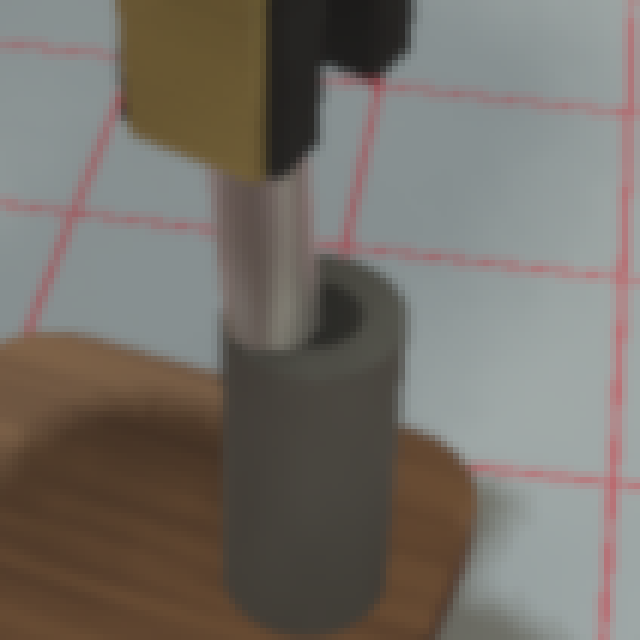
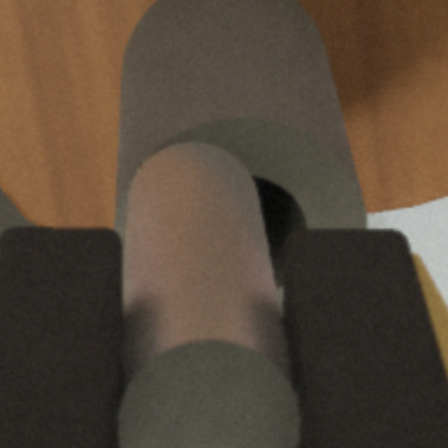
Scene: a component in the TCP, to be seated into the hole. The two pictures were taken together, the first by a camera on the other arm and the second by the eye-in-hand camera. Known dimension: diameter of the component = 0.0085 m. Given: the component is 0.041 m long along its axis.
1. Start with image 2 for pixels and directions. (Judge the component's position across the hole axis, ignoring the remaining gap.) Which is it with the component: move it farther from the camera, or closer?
Move it farther from the camera, 3 mm.

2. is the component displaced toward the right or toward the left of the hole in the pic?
toward the left

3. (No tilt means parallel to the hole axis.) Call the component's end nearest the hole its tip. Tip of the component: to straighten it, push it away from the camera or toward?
Toward
